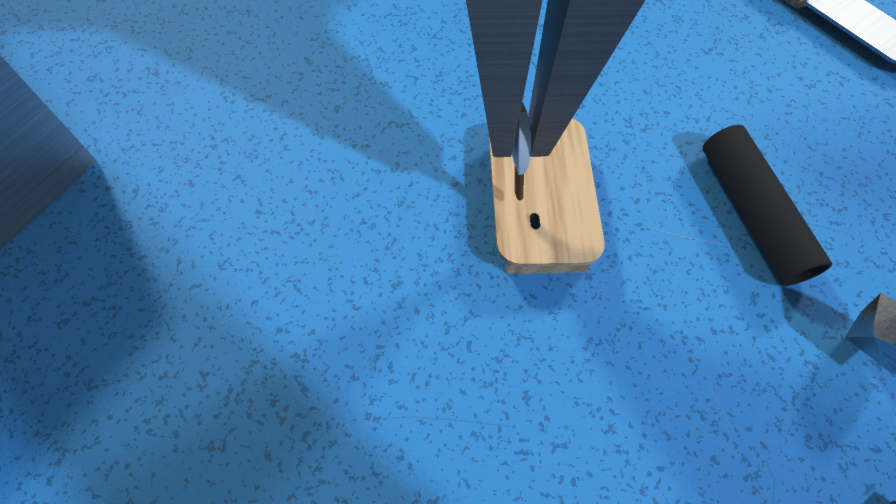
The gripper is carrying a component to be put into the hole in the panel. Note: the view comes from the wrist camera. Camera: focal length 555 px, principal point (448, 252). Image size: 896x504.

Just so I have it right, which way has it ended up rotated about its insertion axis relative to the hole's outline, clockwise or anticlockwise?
Anticlockwise

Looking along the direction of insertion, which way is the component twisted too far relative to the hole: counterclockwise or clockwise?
counterclockwise

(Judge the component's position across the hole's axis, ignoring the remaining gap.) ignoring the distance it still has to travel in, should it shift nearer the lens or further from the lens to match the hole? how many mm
nearer the lens, 3.7 mm

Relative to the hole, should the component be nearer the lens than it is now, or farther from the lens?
Nearer

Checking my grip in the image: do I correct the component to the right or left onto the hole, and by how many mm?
Right, 6.5 mm

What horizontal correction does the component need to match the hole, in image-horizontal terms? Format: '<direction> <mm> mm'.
right 6.5 mm

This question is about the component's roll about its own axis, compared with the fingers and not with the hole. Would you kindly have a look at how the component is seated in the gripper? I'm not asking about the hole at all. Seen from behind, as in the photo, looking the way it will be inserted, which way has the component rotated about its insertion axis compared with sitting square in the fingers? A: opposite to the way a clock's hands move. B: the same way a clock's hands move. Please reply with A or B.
A

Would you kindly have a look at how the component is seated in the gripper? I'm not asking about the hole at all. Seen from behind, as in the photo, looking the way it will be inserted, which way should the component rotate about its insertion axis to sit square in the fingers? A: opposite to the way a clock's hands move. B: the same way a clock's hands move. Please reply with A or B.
B

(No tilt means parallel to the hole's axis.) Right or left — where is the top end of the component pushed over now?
It is pushed over to the left.

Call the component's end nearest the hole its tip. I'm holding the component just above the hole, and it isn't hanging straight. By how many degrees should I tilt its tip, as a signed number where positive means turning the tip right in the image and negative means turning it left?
-8°

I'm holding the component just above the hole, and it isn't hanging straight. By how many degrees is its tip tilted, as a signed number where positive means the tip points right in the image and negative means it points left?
8°

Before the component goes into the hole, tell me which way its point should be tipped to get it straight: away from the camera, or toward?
Away
